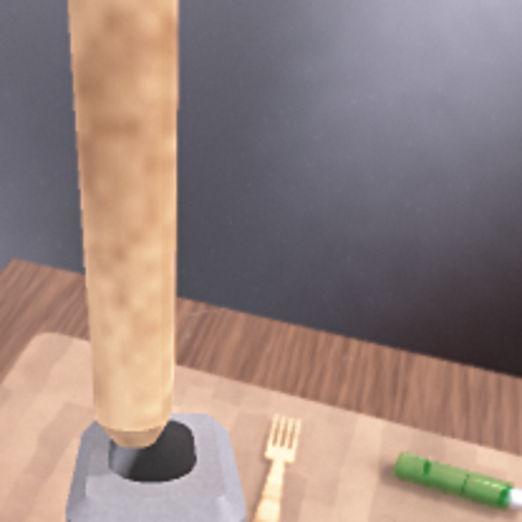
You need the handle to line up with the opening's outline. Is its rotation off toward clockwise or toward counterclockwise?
It's off toward clockwise.

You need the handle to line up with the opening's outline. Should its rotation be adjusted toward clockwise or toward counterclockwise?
It should be adjusted toward counterclockwise.

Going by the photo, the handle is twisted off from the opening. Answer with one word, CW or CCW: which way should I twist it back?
CCW

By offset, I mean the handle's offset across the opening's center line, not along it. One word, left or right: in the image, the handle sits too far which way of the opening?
left

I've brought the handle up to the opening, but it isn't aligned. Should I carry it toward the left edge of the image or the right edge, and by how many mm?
The right edge, 2.0 mm

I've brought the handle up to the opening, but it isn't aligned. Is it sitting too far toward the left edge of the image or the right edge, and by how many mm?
The left edge, 2.0 mm
